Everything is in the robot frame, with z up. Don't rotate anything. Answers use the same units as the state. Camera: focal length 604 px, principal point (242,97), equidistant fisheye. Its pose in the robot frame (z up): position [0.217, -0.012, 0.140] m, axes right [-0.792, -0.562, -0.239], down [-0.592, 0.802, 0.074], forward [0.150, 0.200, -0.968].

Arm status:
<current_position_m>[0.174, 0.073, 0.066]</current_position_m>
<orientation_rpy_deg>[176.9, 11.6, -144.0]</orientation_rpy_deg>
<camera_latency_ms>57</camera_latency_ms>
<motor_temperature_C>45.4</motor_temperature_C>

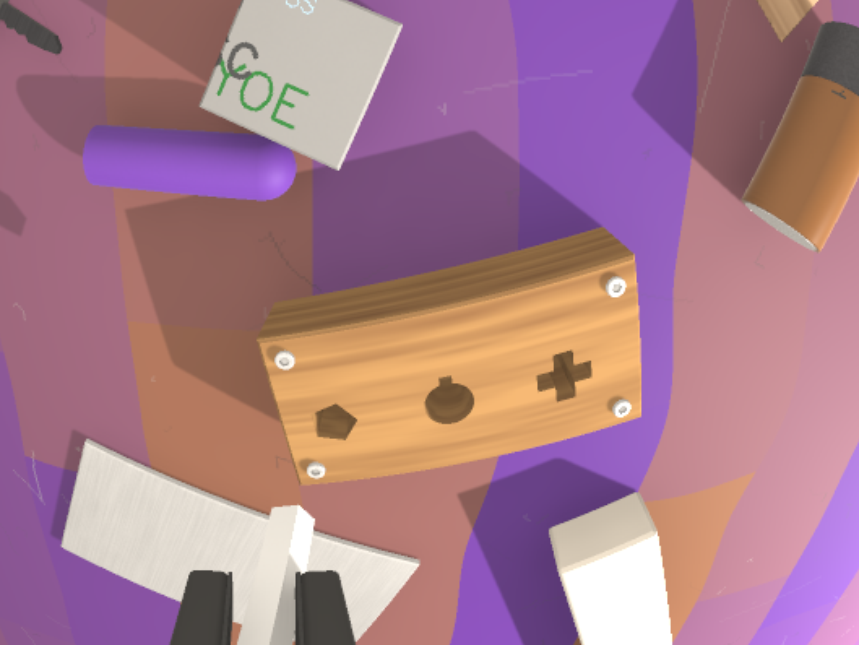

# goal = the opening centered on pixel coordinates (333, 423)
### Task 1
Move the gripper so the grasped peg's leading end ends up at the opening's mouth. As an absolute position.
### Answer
[0.175, 0.062, 0.042]
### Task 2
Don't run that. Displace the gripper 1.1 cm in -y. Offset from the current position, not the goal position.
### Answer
[0.000, -0.011, 0.000]
